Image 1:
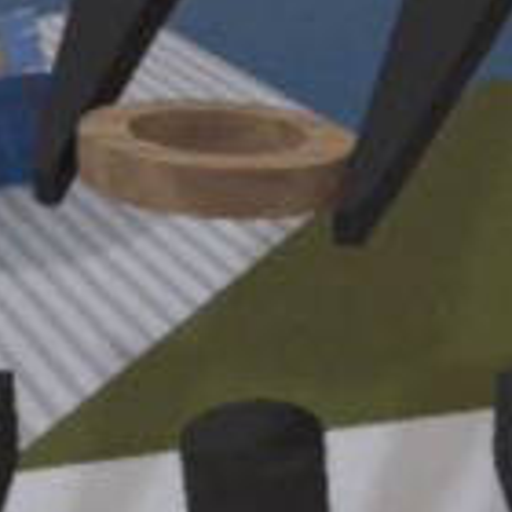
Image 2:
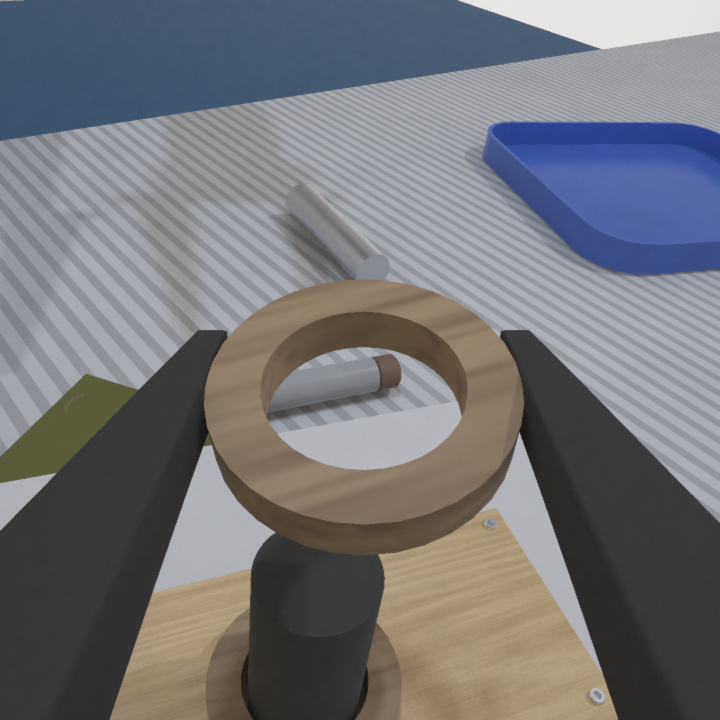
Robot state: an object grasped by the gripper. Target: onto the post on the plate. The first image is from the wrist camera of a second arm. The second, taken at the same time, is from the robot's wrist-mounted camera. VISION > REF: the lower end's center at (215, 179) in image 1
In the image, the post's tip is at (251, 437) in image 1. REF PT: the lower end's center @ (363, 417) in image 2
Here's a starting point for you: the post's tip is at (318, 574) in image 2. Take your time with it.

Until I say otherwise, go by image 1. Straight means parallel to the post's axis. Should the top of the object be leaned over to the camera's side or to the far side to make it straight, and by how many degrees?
To the camera's side, 6 degrees.

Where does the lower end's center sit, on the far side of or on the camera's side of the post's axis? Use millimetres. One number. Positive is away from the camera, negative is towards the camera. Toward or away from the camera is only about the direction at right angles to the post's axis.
5.4

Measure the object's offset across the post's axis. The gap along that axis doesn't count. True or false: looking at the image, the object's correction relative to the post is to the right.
True

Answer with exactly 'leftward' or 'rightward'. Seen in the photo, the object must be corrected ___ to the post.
rightward

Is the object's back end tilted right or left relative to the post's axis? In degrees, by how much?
Right, 9 degrees

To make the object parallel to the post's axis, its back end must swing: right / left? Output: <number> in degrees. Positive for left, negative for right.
9
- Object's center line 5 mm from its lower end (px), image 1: (217, 148)
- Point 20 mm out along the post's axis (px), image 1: (242, 335)
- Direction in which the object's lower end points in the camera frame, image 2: [0.00, 0.69, 0.72]
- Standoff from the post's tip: 45.5 mm
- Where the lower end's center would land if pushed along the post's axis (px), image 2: (335, 597)
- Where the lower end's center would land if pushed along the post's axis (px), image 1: (238, 422)

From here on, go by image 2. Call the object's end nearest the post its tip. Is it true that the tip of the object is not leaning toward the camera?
Yes
